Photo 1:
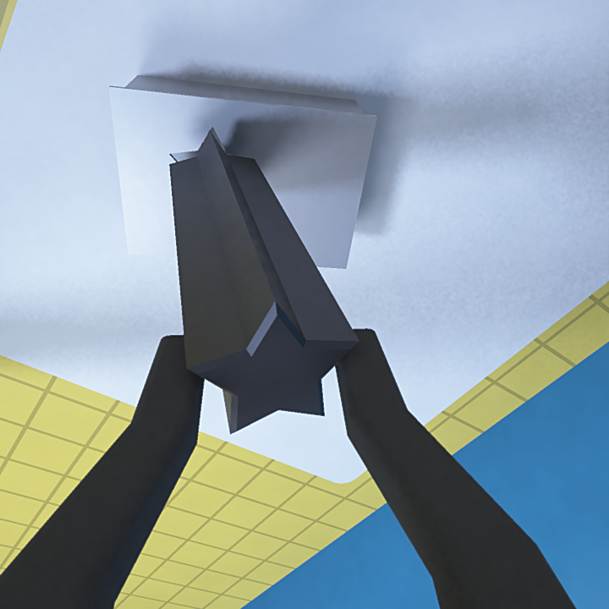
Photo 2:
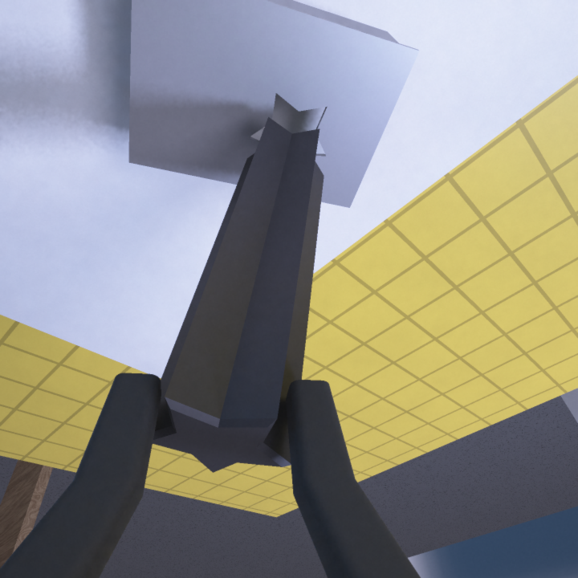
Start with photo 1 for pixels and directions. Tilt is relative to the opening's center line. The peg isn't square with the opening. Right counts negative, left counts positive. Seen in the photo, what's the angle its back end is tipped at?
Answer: -10°
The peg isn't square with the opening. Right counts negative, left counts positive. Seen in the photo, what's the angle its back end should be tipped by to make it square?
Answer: 10°
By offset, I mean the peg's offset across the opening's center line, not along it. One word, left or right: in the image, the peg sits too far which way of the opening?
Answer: right
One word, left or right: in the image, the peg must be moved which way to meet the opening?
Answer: left
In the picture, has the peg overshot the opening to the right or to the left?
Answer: It has overshot to the right.
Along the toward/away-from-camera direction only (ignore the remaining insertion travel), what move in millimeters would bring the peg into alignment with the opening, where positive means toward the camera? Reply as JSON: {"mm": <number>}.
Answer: {"mm": -4}
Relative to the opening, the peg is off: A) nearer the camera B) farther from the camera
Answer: A
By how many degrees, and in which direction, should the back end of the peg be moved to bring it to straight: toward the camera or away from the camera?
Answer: 6°, away from the camera
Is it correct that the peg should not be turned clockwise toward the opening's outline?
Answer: No
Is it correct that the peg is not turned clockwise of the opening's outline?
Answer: Yes
